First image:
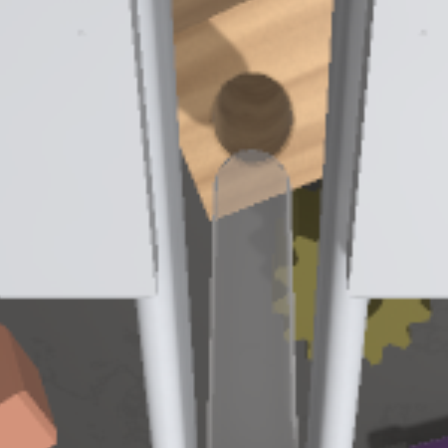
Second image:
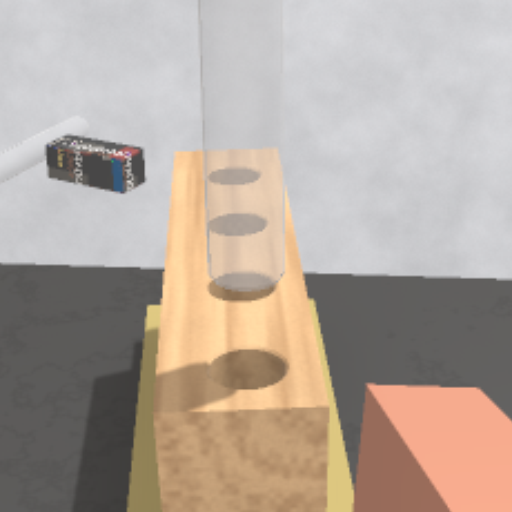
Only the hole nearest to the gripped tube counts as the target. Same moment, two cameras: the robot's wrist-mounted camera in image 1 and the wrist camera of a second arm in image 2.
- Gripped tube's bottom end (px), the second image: (246,275)
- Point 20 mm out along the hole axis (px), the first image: (252,195)
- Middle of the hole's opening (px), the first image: (252,120)
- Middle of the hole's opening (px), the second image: (247,367)
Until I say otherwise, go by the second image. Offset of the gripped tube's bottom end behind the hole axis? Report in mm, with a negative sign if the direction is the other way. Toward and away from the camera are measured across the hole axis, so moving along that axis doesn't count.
-0.1
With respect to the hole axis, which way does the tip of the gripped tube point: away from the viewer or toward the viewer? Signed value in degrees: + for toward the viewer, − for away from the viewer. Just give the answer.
0
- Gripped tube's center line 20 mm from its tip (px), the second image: (243,161)
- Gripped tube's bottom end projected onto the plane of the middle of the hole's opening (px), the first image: (252,122)
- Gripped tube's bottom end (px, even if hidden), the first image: (252,188)
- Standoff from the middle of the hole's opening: 17.8 mm
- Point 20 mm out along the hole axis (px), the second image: (244,263)
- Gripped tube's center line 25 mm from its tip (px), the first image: (252,290)
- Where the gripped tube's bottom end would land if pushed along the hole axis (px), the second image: (248,367)
